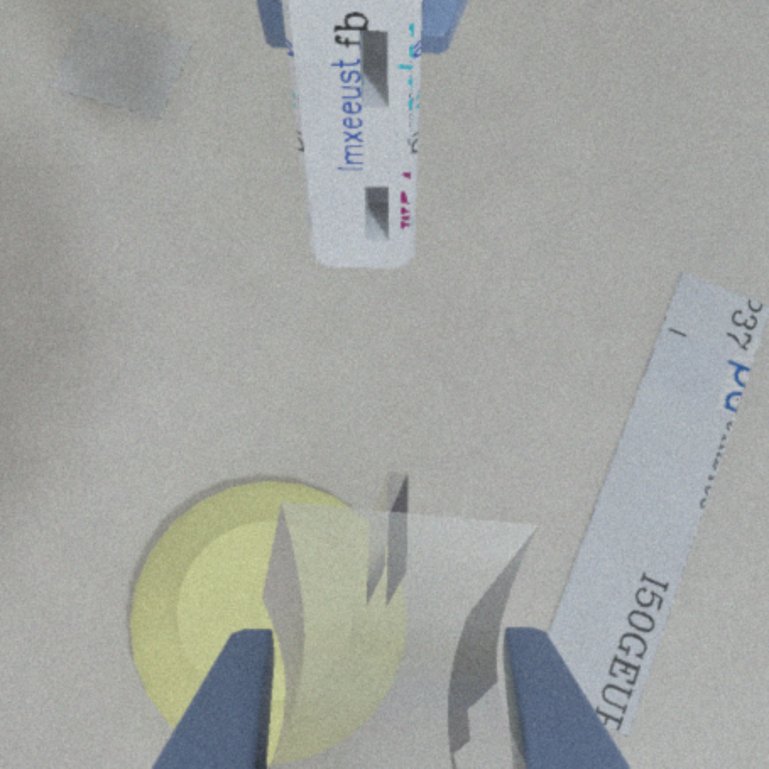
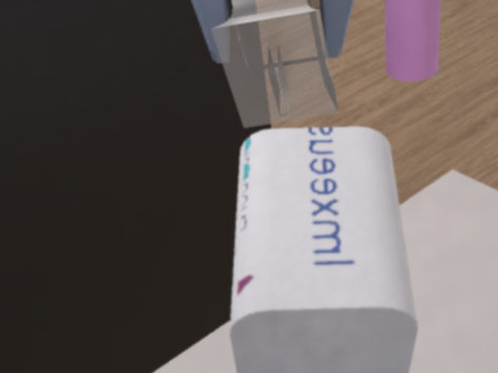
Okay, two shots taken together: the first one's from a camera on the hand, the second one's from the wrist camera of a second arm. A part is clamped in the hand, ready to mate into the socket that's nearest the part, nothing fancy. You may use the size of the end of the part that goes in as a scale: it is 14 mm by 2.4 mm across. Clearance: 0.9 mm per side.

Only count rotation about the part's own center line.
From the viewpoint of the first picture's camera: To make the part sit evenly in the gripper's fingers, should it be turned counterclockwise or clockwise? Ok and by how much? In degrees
10° counterclockwise

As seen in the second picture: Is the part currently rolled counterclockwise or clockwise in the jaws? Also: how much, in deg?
10° counterclockwise
